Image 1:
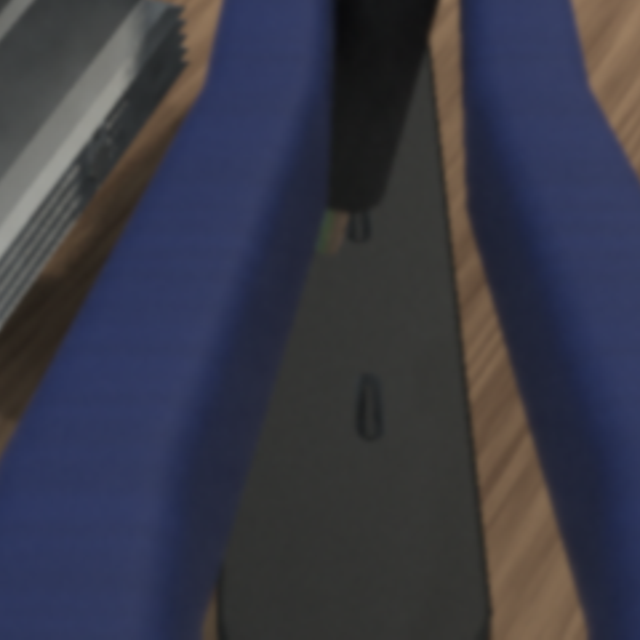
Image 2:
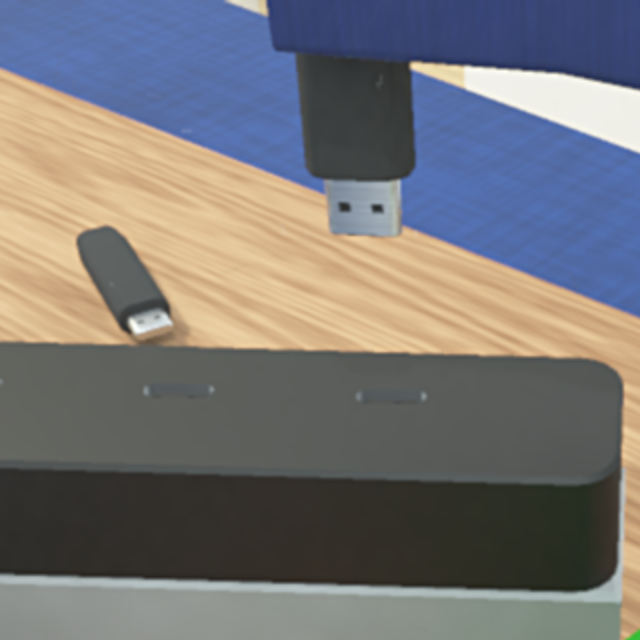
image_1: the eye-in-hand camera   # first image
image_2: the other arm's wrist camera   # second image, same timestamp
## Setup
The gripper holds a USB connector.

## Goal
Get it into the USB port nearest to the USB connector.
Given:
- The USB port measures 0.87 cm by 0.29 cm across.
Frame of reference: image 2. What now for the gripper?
Swing the USB connector's top 3° left and 12° toward the camera, pivoting on its tip. Turn it 3° counterclockwise, as seen from its top. Move the USB connector 1 mm right and 4 mm away from the camera. Then push it straight in.
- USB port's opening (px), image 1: [369, 406]
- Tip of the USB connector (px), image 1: [326, 224]
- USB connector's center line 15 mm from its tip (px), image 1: [358, 105]
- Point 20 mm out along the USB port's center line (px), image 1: [368, 265]
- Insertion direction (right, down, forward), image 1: [0.00, 0.82, 0.57]
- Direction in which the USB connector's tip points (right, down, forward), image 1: [-0.21, 0.81, 0.54]
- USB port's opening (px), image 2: [391, 396]
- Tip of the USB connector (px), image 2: [365, 233]
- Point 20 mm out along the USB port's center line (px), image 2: [375, 259]
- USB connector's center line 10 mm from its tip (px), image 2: [359, 144]
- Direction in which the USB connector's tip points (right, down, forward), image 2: [-0.02, 0.87, 0.49]
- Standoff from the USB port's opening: 26 mm
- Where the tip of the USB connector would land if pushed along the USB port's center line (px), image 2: [387, 415]
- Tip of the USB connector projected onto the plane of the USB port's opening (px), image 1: [331, 409]
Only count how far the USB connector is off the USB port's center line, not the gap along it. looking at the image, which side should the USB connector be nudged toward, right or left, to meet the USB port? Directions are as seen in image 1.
right
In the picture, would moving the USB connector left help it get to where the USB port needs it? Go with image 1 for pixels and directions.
No
